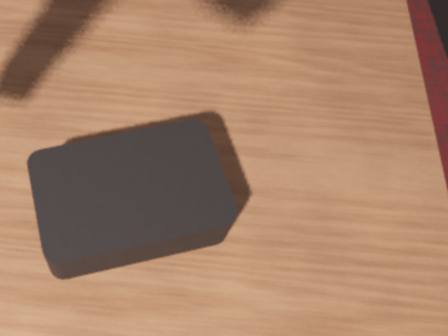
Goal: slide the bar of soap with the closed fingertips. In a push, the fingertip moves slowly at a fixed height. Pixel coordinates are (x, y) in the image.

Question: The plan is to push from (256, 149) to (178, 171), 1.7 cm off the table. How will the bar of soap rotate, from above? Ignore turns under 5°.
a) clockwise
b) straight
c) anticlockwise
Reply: b
